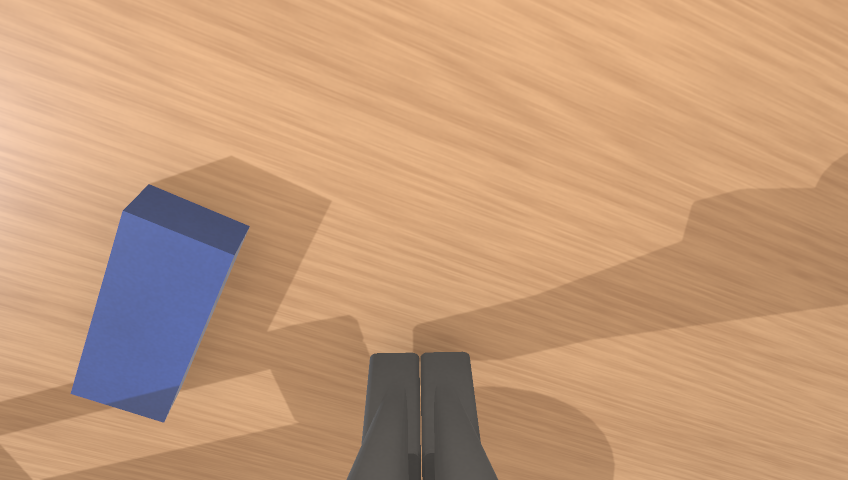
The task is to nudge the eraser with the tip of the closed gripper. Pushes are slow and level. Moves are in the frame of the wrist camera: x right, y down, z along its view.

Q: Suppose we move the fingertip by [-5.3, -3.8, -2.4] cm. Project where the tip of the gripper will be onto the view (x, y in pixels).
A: [133, 192]

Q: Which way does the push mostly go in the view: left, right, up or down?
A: left

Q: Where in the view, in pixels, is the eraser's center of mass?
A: [157, 312]

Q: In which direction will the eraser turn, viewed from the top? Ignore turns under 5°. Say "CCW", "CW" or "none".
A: CCW
